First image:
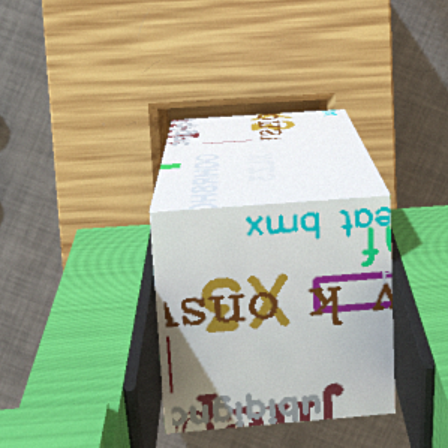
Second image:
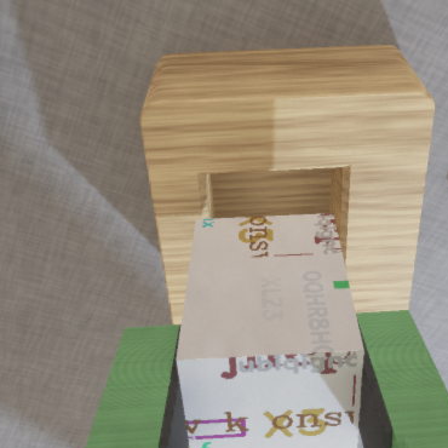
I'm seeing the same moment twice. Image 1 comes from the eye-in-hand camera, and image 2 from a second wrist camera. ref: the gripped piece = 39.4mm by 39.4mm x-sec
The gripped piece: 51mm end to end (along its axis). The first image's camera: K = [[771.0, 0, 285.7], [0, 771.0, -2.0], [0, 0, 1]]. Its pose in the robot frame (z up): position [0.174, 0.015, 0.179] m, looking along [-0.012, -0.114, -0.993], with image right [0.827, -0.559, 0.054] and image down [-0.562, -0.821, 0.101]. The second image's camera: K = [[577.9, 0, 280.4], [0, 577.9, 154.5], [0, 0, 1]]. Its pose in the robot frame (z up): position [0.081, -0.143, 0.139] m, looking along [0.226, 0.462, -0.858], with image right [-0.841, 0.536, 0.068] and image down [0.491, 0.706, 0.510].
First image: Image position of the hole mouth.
x=247, y=189
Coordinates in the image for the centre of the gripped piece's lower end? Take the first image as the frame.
x=262, y=197
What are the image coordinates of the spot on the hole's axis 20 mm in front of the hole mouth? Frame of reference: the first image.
x=247, y=219
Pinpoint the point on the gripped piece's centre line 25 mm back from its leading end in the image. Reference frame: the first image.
x=268, y=245
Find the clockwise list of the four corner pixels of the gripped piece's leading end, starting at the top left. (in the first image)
x=172, y=120, x=344, y=109, x=349, y=270, x=182, y=283
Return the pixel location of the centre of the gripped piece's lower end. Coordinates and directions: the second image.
x=266, y=269
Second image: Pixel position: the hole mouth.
x=276, y=229
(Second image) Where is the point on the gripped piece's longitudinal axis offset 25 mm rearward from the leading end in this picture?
x=269, y=331
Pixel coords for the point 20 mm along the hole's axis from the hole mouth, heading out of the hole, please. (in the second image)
x=280, y=271
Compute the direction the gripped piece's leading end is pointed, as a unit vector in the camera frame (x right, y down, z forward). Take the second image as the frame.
[-0.05, -0.48, 0.88]
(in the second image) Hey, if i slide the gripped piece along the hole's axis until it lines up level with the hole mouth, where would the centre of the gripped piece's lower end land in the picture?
x=264, y=238
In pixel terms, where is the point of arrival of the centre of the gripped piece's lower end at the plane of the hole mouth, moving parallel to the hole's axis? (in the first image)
x=261, y=175
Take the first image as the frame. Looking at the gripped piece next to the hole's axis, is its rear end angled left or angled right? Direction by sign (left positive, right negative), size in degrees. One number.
-1.1
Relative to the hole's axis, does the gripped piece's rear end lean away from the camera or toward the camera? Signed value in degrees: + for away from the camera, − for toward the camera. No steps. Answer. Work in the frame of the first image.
2.0
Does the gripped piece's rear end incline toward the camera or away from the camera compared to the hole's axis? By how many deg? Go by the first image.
away, 2.0°
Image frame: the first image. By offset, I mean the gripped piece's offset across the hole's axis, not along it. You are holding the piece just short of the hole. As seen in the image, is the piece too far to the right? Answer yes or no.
Yes
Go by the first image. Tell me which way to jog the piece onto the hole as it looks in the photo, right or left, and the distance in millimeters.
Left, 3.7 millimeters
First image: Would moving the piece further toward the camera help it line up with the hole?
No
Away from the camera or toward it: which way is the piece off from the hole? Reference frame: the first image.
toward
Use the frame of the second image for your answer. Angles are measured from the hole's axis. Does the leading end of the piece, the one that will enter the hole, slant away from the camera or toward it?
away
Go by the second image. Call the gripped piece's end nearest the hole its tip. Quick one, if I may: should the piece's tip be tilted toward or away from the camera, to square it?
Toward
